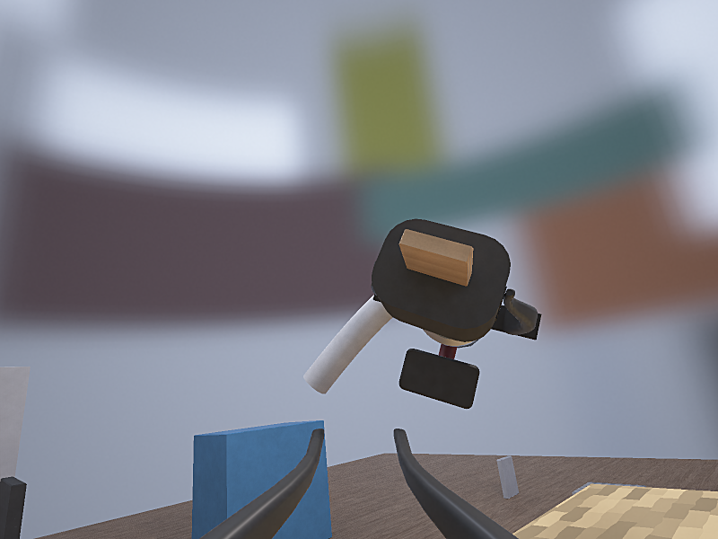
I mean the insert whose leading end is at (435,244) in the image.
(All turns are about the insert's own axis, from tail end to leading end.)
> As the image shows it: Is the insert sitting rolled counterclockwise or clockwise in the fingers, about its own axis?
Clockwise
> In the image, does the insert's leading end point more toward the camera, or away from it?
Toward
